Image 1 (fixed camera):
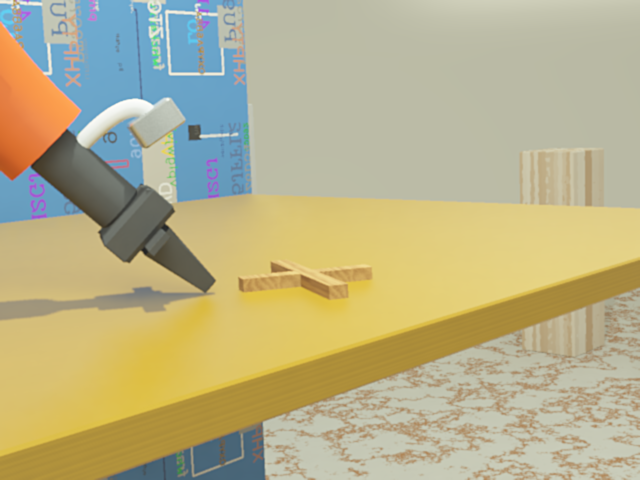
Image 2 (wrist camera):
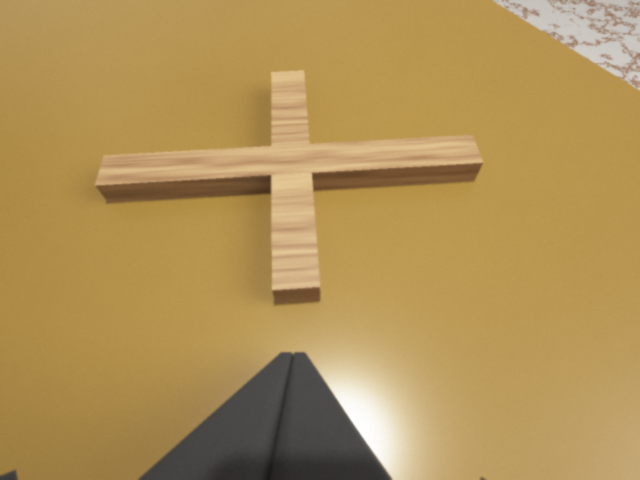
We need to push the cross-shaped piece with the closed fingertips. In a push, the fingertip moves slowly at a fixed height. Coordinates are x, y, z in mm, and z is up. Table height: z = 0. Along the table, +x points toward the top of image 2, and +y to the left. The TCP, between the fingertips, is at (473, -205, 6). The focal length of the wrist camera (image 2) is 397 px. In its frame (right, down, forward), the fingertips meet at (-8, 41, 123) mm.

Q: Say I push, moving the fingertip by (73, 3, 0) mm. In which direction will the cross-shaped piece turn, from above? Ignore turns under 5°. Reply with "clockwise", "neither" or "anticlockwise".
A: neither
